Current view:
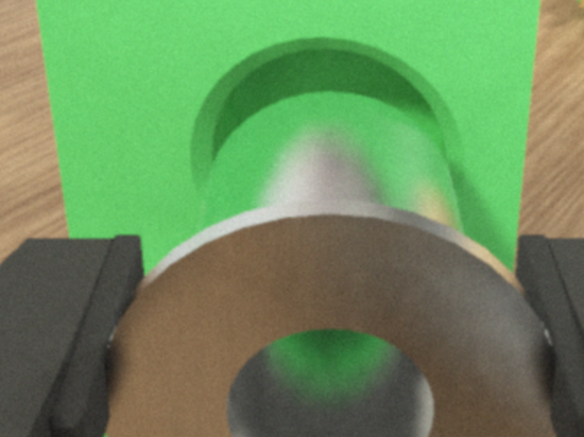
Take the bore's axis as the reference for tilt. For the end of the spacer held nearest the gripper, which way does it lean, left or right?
right
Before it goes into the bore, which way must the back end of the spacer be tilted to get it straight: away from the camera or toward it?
The back end must be tilted 1.6° away from the camera.
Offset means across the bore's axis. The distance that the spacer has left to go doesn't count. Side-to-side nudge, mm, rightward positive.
-1 mm
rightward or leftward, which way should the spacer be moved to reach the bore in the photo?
leftward
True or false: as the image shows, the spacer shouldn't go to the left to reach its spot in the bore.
False
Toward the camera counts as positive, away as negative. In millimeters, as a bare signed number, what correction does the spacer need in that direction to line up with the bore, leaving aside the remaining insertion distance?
-1
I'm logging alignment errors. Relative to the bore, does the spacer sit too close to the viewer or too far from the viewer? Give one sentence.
It sits too close to the viewer.
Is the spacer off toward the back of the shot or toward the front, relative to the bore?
Toward the front
